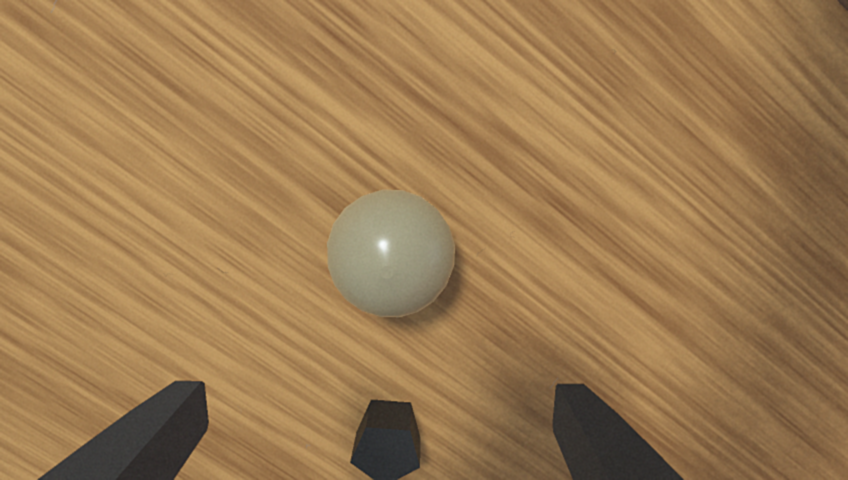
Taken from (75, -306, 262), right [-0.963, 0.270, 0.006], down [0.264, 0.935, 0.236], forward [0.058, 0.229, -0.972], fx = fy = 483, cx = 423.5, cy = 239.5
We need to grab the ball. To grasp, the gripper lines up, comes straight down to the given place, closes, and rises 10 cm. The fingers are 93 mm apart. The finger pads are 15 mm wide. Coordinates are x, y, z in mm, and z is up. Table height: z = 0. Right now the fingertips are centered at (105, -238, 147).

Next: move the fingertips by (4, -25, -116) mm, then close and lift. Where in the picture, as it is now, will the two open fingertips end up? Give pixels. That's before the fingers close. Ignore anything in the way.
(282, 226) and (472, 228)

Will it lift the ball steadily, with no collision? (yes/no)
yes

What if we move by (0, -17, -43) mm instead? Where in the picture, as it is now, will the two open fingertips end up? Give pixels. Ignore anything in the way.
(242, 289) and (510, 292)
